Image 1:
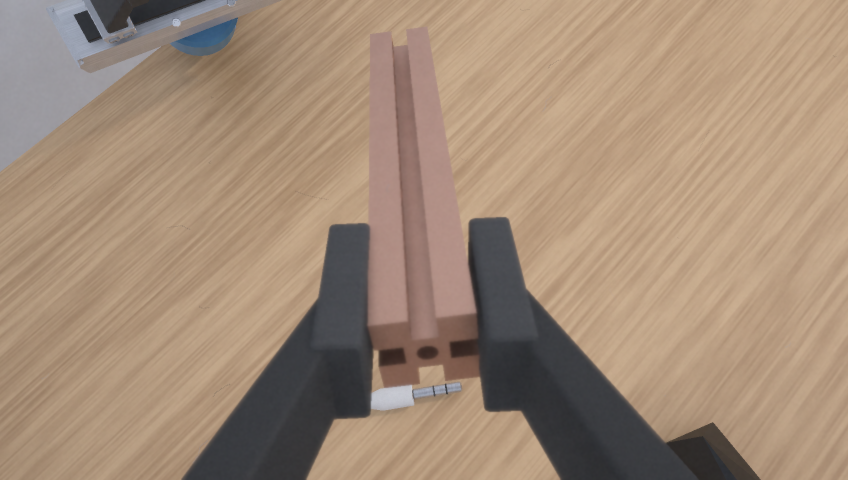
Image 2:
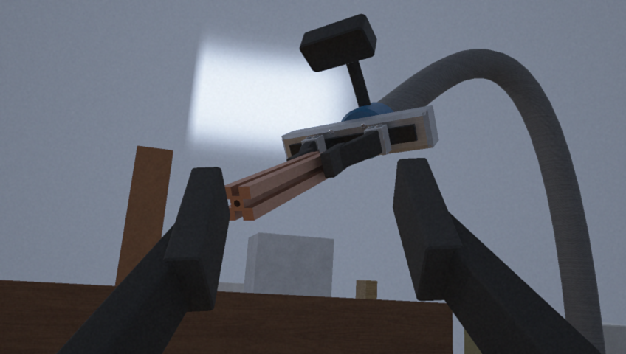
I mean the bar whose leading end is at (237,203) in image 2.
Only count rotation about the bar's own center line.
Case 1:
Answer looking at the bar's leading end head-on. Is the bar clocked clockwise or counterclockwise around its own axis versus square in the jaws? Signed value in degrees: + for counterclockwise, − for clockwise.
-5
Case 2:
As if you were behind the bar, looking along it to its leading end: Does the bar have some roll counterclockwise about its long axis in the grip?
Yes
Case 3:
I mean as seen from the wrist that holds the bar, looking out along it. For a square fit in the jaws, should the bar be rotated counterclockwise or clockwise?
Clockwise
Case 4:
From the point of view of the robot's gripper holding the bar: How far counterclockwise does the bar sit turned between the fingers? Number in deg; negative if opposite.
5
